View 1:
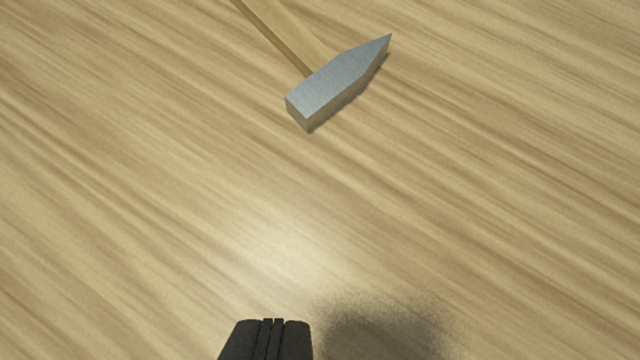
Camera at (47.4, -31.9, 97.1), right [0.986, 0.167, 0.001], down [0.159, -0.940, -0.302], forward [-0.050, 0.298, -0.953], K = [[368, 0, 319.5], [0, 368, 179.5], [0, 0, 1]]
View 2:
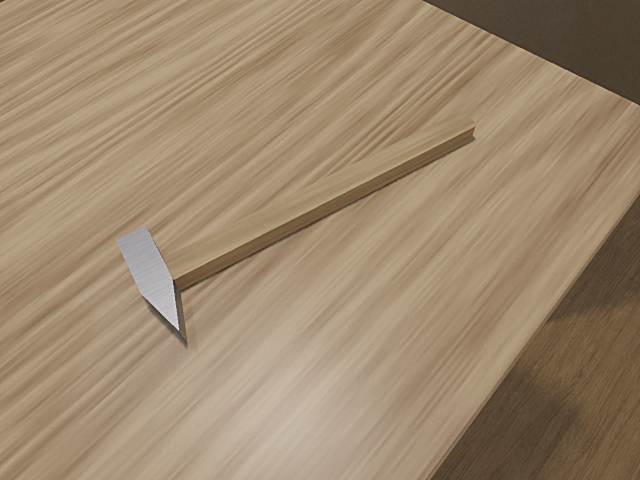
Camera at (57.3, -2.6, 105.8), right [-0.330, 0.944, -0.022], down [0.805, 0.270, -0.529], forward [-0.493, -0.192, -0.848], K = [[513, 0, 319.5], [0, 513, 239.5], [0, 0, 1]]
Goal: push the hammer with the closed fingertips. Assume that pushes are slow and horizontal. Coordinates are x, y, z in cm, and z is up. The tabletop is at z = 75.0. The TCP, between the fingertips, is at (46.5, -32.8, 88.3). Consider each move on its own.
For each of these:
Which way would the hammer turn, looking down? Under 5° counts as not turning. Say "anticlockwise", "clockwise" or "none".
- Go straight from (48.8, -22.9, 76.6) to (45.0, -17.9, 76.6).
none
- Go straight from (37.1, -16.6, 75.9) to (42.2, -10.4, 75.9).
clockwise
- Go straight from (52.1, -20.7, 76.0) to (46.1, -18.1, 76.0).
none
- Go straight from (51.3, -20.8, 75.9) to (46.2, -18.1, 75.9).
none
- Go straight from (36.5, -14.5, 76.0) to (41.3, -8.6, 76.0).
clockwise
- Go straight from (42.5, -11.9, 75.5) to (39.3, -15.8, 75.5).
anticlockwise
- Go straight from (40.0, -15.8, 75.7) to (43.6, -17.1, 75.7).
clockwise
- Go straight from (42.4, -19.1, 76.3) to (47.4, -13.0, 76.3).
clockwise
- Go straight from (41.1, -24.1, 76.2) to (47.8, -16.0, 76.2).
anticlockwise
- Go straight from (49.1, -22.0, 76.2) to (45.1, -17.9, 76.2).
none
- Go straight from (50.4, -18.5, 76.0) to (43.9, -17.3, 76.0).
none
